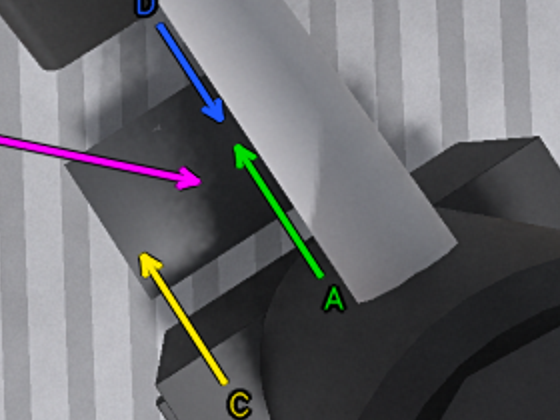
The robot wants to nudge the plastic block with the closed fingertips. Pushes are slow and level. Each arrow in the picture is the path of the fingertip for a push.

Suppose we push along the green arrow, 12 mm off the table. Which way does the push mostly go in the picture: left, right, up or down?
up

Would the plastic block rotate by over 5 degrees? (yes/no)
yes
